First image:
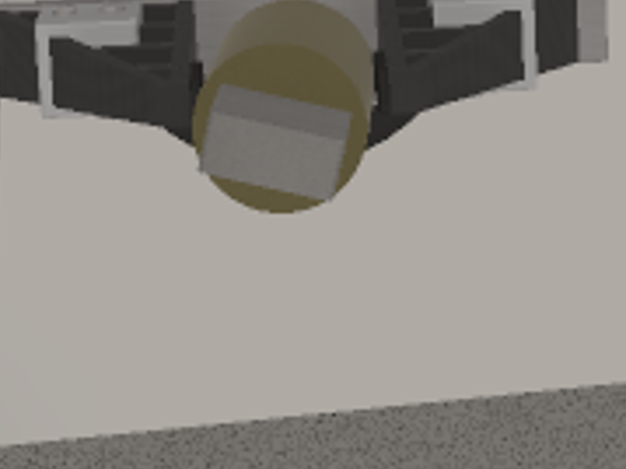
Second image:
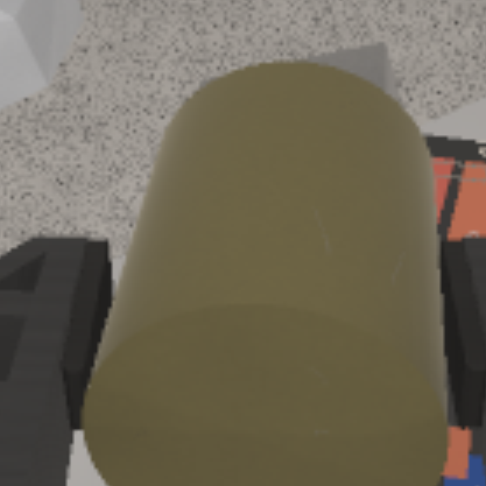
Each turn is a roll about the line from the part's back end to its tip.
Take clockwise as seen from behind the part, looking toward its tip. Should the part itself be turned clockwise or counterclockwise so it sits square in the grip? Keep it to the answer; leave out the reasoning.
clockwise
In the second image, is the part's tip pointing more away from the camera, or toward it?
away
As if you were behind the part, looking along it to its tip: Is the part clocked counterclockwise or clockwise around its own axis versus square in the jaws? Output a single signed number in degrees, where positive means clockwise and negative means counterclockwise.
-15
